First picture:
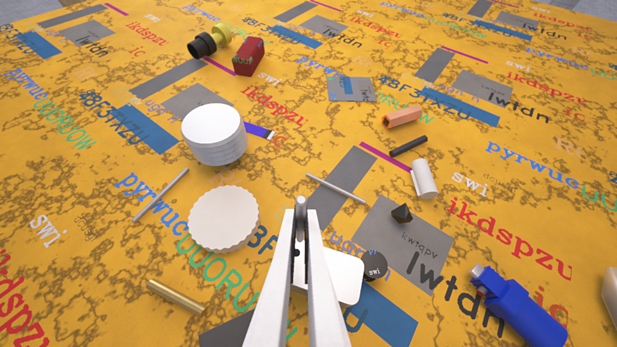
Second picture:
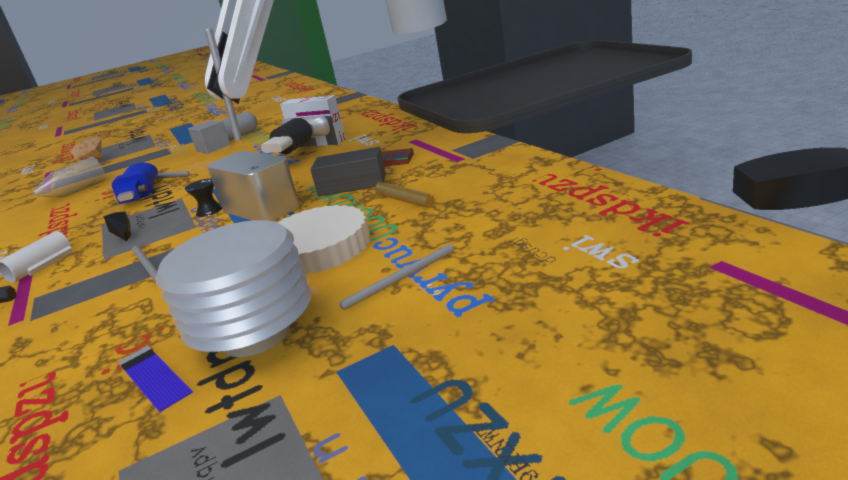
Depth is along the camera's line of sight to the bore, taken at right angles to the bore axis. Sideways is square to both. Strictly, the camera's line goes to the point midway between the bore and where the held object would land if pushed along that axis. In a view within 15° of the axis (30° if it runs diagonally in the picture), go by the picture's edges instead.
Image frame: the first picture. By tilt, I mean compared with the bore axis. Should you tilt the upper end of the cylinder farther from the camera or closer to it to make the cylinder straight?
farther
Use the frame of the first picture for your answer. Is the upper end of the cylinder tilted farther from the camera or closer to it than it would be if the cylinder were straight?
closer
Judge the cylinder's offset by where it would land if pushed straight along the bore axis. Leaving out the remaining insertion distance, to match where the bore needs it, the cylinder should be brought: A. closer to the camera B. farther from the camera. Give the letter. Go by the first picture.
A
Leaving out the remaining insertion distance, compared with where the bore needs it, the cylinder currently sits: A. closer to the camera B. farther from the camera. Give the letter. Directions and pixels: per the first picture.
B
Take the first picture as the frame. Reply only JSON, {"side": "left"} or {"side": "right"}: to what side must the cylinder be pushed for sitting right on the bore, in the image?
{"side": "left"}
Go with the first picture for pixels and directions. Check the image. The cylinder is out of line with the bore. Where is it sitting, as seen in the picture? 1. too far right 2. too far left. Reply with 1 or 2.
1
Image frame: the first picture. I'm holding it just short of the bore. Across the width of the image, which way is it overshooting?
To the right.
